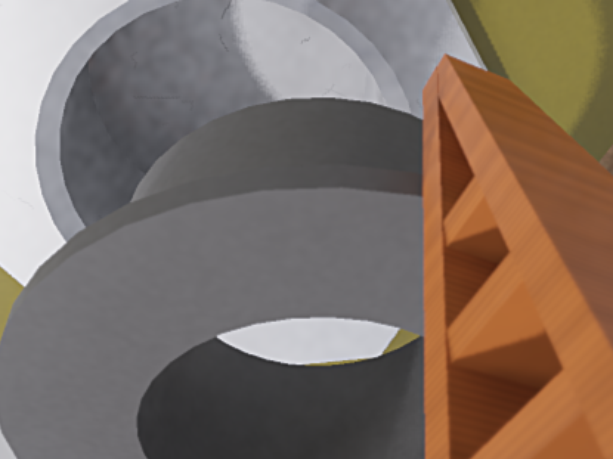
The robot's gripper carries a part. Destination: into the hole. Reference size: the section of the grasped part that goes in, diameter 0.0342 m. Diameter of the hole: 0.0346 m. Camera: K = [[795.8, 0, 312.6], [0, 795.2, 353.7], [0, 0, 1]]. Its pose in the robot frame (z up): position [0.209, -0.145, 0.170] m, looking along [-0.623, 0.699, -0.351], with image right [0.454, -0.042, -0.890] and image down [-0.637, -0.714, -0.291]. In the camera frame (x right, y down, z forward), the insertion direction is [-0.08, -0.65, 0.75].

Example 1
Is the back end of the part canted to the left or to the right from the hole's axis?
left

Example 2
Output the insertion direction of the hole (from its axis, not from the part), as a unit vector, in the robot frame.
[-0.09, 1.00, 0.00]

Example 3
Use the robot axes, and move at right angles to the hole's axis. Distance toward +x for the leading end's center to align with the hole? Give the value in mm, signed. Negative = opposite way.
-3

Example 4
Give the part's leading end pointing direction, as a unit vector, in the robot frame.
[0.08, 1.00, -0.01]

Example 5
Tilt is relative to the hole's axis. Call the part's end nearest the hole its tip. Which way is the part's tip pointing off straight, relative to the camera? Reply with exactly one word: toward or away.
toward

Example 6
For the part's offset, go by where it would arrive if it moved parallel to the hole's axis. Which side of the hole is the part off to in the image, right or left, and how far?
Right, 8 mm

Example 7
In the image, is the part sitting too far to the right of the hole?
Yes

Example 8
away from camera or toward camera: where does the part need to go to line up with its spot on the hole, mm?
toward camera, 1 mm

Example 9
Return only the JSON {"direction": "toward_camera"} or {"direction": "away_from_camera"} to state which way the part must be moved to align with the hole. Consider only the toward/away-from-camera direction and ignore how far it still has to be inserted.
{"direction": "toward_camera"}

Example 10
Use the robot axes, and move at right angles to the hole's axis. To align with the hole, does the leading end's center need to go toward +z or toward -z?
+z

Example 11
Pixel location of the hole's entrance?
[230, 178]

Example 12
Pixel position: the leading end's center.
[317, 269]

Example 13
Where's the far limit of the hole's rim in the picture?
[246, 311]

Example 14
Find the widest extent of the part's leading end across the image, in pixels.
391

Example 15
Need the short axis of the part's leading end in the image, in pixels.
290

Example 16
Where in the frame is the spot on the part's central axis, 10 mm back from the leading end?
[318, 355]

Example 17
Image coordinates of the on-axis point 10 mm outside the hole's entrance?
[231, 231]

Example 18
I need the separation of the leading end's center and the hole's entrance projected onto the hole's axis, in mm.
16

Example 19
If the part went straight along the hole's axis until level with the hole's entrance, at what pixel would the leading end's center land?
[304, 180]

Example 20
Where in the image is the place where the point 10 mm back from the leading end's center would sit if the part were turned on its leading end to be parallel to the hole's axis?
[328, 342]

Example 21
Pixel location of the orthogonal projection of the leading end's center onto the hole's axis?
[231, 268]
